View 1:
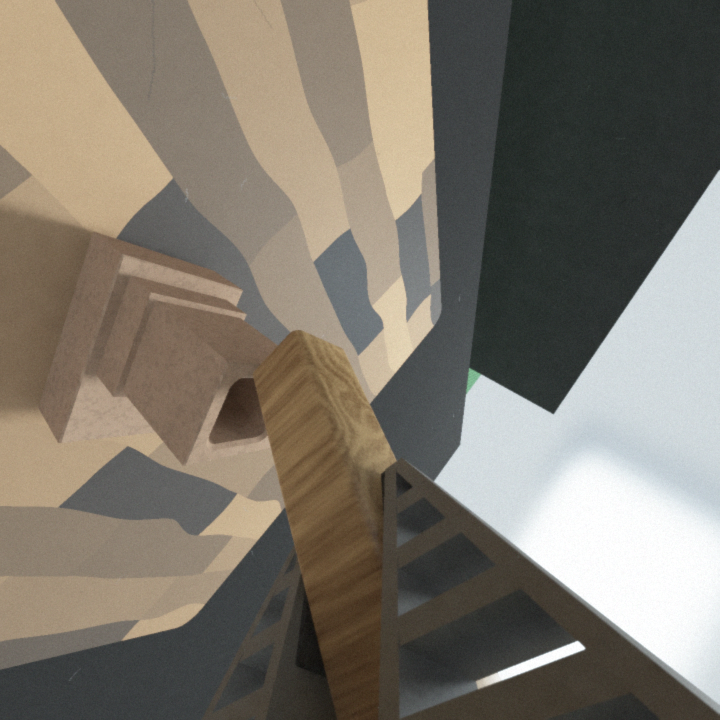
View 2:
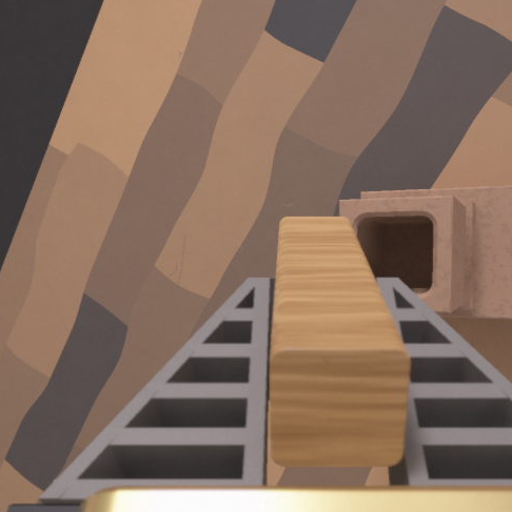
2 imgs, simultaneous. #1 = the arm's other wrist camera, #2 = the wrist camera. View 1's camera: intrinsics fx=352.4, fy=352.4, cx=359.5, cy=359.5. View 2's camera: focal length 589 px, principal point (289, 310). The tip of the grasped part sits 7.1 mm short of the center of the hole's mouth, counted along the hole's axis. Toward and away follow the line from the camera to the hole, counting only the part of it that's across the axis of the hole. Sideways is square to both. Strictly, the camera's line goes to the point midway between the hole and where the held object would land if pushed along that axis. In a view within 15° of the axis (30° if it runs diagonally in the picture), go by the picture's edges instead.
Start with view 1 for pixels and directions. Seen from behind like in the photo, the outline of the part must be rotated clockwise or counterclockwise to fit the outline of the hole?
counterclockwise

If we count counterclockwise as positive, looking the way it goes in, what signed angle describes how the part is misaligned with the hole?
-3°

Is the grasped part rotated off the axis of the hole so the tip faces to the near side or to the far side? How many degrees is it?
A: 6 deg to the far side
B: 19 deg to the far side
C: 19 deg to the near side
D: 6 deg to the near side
A

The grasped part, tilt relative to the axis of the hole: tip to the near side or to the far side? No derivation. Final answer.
far side
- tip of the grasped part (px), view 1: (300, 362)
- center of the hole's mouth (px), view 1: (252, 412)
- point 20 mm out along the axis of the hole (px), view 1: (297, 453)
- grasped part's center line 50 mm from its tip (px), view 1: (368, 553)
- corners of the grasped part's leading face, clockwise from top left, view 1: (294, 326), (347, 350), (304, 391), (248, 376)
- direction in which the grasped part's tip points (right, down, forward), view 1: [-0.36, -0.72, 0.59]
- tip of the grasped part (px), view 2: (314, 250)
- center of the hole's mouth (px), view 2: (393, 254)
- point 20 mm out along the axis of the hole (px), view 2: (376, 254)
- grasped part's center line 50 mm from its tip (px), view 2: (324, 316)
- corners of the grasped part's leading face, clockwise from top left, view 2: (279, 216), (350, 216), (348, 284), (279, 284)
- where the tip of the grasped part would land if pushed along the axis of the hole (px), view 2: (322, 251)
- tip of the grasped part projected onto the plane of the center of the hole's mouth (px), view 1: (283, 350)
